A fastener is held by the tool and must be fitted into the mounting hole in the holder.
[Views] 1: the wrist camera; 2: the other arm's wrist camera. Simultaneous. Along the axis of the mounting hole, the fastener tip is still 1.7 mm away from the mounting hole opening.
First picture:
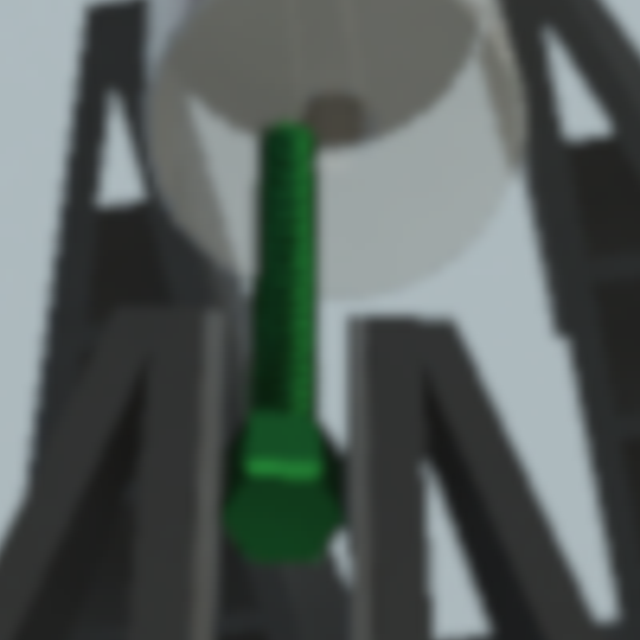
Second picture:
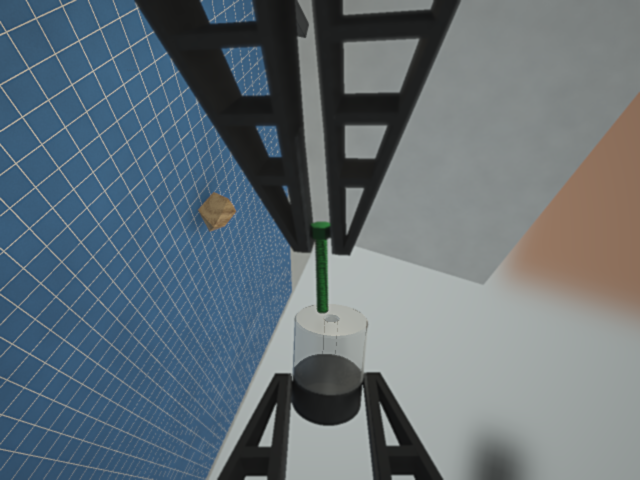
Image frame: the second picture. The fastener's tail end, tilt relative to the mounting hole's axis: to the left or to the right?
left

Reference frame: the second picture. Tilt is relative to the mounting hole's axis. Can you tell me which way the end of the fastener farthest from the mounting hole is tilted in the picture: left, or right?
Left

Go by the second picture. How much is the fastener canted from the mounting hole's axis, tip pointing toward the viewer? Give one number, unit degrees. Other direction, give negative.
-9

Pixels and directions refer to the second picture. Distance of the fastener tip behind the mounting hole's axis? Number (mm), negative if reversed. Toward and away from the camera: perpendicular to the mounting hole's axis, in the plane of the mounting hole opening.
0.4
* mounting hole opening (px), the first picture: (334, 129)
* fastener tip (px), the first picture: (286, 144)
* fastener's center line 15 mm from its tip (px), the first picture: (284, 375)
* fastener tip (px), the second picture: (322, 310)
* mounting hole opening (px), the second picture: (331, 318)
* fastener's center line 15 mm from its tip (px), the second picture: (321, 255)
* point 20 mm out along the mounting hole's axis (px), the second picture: (336, 239)
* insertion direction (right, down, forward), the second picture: [-0.05, 0.97, 0.23]
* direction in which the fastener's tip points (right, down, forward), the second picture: [0.02, 0.93, 0.38]
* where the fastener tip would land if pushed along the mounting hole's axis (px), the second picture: (322, 316)
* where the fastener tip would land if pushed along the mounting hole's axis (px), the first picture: (285, 127)

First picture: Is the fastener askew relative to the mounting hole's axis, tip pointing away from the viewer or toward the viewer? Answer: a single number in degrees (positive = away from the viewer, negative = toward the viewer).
-9

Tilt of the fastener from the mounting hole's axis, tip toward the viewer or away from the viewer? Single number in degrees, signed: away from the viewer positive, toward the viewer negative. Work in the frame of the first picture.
-9
